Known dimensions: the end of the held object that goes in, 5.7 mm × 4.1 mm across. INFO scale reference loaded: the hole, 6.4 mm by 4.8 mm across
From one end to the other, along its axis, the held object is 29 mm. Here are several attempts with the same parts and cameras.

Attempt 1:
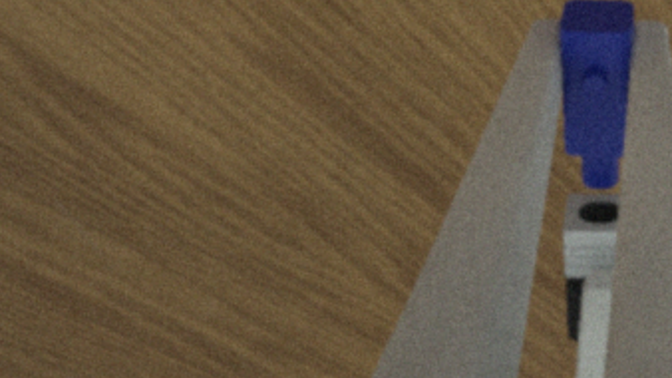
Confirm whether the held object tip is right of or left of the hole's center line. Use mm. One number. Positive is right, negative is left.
0

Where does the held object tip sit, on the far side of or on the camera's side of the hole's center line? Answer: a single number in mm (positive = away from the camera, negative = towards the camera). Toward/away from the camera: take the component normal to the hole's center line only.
4

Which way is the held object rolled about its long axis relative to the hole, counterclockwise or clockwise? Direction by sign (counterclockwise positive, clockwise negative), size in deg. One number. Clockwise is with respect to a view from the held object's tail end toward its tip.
-1

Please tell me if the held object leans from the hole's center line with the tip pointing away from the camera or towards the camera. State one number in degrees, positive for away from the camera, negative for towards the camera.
0

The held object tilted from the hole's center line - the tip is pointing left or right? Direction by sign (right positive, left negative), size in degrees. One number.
0

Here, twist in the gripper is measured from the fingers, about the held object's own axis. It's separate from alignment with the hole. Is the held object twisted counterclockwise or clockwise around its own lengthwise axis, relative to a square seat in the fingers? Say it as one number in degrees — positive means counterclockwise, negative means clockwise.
-1
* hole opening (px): (600, 212)
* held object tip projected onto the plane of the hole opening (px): (600, 196)

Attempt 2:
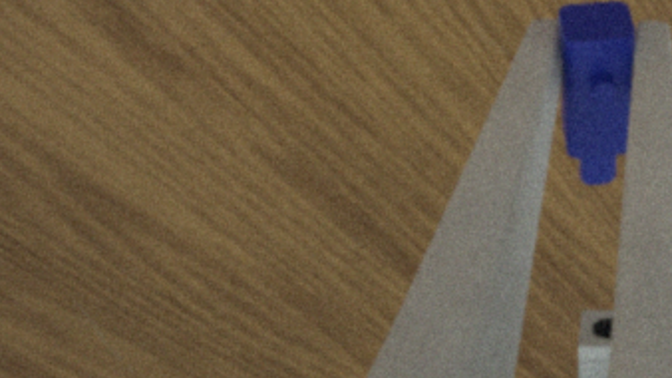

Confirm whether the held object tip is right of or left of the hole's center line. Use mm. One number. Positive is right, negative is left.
-2

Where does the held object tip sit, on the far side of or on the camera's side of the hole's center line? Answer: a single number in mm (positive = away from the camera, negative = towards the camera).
2

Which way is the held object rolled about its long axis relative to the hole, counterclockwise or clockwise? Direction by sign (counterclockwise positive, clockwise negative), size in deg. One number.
12

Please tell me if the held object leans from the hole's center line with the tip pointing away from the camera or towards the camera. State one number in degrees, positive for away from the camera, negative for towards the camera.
9

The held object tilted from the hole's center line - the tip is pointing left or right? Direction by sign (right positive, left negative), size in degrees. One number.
0

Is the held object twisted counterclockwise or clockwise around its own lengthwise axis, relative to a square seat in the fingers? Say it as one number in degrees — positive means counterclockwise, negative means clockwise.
12
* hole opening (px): (612, 328)
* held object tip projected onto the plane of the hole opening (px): (599, 319)

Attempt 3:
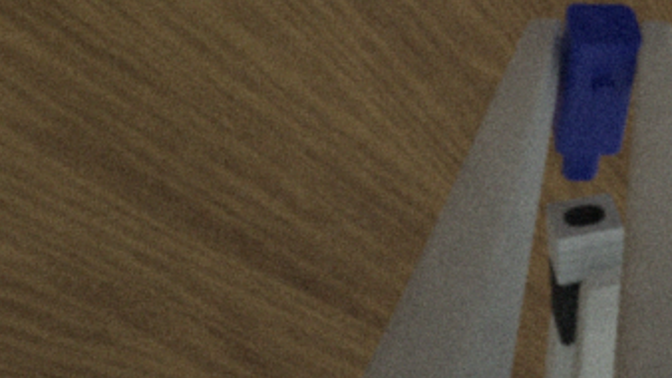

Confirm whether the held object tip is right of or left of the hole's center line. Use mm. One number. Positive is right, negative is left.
-1

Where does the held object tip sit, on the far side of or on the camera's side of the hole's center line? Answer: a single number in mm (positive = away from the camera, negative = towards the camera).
3

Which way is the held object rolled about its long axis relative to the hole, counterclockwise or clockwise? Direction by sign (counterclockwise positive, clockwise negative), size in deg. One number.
-4

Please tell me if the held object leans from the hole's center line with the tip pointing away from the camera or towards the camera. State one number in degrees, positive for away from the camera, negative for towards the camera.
8

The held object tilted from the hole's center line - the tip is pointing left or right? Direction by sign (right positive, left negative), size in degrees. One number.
-8

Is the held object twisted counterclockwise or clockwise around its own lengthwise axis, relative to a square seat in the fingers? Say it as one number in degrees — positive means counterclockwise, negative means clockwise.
12
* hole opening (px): (584, 215)
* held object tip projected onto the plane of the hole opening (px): (580, 201)

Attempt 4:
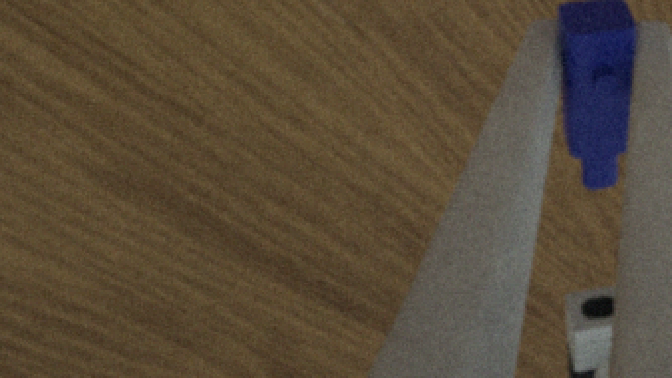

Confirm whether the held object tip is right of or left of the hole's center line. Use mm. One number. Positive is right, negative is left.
0

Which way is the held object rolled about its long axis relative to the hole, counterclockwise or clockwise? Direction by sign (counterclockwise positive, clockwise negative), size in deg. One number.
0

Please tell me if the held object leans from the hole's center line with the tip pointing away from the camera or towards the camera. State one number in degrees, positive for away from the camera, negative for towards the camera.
0

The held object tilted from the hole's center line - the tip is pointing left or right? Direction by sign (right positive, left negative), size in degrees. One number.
0

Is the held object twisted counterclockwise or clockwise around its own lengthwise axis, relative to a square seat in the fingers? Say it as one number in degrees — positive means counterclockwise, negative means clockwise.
14
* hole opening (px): (600, 307)
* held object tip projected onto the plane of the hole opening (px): (602, 307)

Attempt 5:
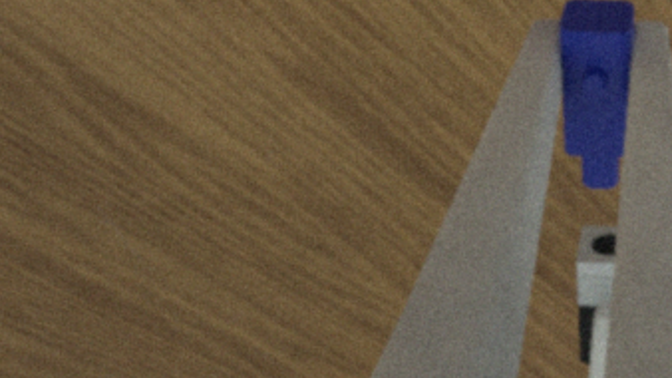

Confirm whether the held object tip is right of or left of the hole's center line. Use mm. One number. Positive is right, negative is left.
-2

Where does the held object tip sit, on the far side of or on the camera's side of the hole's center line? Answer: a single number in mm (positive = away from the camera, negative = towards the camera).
-1

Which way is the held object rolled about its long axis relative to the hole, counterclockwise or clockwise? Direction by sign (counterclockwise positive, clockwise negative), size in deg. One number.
0

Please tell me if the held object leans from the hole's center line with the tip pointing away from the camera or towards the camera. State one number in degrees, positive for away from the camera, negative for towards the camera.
0

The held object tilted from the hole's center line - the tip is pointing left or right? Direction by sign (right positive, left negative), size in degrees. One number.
0

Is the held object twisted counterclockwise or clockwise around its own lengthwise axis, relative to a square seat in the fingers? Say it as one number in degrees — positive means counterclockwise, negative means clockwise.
-2
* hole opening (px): (611, 244)
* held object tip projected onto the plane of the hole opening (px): (602, 248)

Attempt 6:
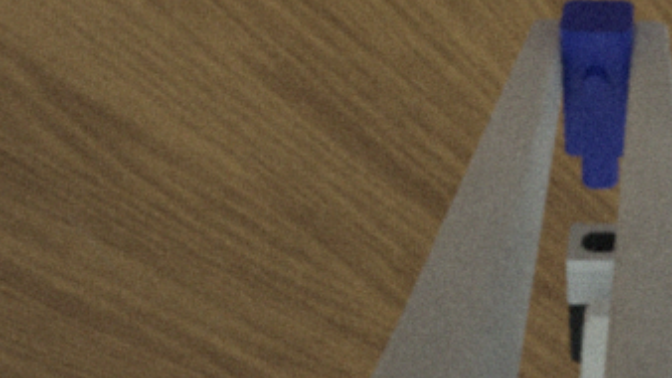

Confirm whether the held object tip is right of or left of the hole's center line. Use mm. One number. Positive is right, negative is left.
0

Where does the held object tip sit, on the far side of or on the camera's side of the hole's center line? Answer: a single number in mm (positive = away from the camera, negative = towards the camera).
0

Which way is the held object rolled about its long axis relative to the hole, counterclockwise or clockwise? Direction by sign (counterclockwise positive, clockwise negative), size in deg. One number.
0

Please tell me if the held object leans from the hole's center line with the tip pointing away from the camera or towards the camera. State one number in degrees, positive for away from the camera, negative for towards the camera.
0

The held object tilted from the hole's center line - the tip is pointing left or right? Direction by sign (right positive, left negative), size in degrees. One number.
0

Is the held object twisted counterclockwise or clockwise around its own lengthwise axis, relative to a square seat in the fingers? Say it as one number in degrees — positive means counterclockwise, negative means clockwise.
0
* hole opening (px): (601, 241)
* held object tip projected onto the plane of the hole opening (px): (601, 241)

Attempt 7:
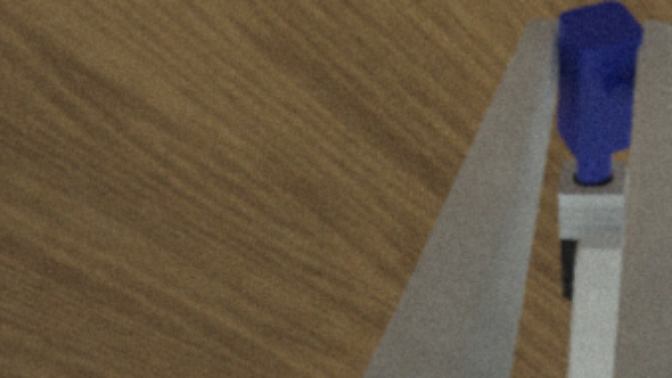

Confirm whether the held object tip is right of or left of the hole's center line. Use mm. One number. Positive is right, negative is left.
0

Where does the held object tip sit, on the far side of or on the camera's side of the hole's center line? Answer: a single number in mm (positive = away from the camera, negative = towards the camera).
-4

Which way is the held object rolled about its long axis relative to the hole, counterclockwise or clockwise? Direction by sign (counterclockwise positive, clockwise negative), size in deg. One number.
29

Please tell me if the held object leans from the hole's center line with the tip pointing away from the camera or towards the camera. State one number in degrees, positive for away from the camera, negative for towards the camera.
7

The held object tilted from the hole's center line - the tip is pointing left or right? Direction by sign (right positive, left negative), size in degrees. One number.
-3

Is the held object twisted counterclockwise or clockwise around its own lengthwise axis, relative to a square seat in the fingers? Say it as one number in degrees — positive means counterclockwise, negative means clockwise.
29
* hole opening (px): (593, 177)
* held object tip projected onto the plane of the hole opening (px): (594, 192)

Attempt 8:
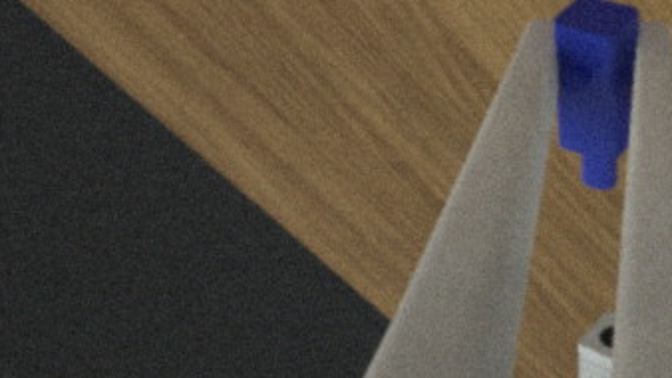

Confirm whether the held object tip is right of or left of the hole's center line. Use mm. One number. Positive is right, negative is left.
-3

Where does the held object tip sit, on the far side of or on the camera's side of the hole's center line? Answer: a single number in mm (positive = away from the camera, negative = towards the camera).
2

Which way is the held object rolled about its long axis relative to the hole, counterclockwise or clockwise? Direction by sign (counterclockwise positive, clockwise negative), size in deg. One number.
6

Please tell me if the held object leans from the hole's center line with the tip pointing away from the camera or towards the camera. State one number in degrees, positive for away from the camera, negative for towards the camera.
0

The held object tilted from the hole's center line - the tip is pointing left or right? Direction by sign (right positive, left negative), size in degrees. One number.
0

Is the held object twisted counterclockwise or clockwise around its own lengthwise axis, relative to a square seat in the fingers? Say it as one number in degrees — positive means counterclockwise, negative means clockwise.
-24
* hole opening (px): (618, 338)
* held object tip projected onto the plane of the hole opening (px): (602, 331)
